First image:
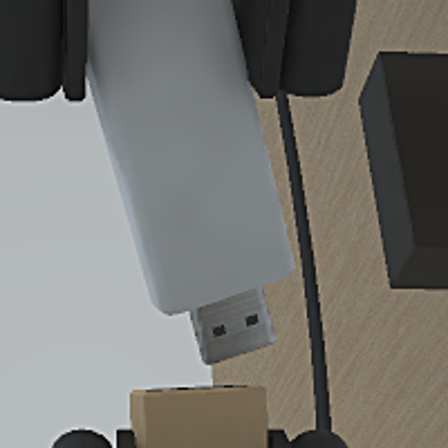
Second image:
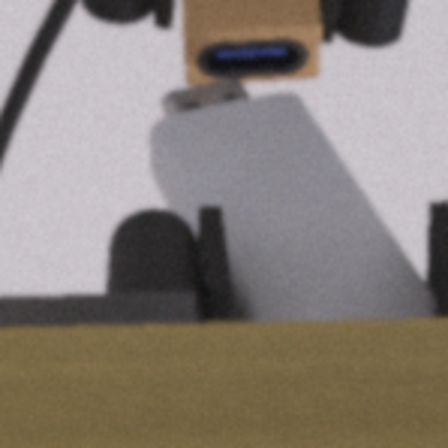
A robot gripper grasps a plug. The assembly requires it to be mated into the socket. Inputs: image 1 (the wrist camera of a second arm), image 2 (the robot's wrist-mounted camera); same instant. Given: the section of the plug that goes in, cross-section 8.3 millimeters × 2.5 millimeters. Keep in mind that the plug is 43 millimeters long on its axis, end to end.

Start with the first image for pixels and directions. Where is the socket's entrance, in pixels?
(196, 388)
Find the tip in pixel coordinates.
(239, 352)
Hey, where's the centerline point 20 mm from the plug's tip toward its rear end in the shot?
(191, 169)
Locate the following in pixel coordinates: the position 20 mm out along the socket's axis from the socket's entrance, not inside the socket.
(189, 196)
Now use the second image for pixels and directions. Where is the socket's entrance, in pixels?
(252, 58)
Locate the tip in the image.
(201, 93)
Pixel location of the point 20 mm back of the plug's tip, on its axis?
(273, 217)
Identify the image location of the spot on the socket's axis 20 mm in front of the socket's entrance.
(264, 223)
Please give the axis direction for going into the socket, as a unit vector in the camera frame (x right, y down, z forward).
[0.00, -0.79, 0.61]
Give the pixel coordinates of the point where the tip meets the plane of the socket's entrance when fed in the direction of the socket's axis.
(199, 66)
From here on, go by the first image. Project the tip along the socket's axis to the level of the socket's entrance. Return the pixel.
(241, 385)
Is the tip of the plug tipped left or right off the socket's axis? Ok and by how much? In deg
13° right
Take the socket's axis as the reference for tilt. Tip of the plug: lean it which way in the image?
Left
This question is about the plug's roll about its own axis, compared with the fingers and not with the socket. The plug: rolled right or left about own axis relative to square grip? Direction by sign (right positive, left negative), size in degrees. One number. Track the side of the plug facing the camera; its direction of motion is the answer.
1
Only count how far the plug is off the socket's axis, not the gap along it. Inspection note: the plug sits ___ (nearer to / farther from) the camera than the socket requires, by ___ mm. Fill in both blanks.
Farther from, 2.1 mm
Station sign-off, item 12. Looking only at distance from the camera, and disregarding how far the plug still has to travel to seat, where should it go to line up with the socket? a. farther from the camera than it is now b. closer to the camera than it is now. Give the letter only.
b
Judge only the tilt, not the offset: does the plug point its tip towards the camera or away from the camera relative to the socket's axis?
away
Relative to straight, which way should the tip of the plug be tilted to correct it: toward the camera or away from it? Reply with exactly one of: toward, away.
toward
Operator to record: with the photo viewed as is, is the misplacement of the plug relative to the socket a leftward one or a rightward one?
Rightward
